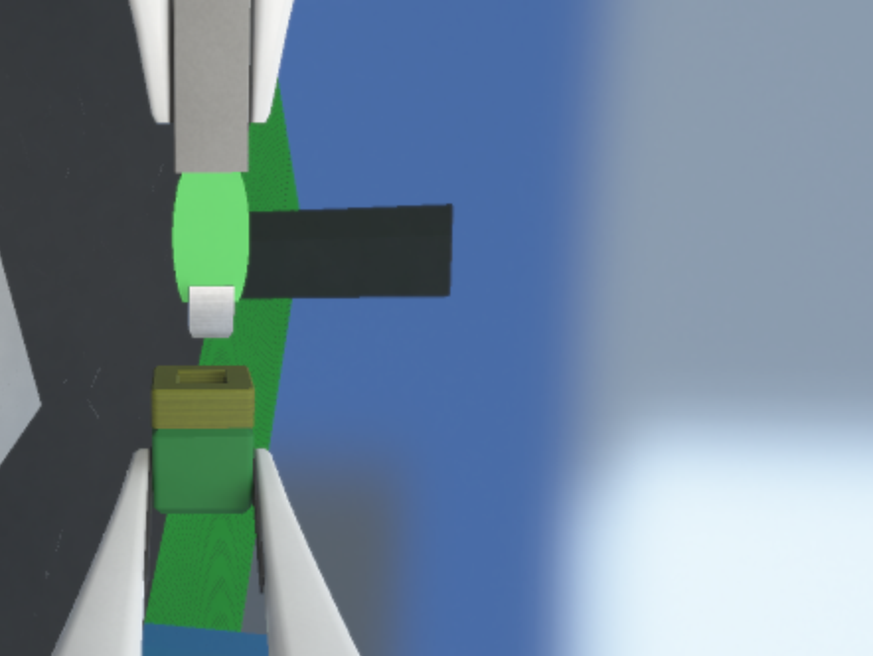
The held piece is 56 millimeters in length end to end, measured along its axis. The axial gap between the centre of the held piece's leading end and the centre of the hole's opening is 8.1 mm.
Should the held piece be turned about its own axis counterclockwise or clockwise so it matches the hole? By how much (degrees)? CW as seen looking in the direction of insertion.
3° clockwise
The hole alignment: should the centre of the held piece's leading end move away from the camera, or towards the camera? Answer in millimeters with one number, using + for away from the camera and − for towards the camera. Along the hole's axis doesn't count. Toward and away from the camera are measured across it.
0.8
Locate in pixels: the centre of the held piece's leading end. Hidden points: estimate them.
[209, 334]
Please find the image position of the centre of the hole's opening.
[201, 376]
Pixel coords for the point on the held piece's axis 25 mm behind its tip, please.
[210, 189]
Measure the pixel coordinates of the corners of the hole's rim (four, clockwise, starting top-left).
[178, 371], [224, 370], [226, 382], [178, 382]
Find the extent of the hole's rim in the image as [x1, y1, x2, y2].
[178, 370, 226, 382]
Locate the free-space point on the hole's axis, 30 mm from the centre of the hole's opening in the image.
[202, 207]
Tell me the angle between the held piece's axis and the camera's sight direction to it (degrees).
78
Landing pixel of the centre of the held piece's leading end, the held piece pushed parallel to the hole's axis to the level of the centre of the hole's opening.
[209, 377]
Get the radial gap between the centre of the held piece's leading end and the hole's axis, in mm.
1.6
